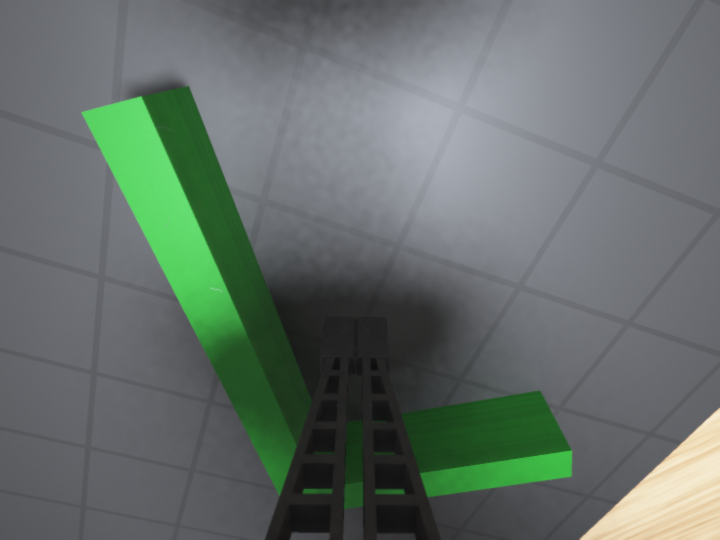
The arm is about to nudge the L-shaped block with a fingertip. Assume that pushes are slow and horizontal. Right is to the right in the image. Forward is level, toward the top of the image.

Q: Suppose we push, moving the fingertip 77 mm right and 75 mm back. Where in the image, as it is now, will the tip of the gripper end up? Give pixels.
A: (529, 462)

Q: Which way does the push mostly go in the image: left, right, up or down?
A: right

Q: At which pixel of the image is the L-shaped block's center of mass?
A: (326, 384)

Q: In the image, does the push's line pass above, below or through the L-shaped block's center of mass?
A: Above it

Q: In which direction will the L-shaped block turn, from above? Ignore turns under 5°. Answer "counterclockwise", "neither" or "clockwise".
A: clockwise
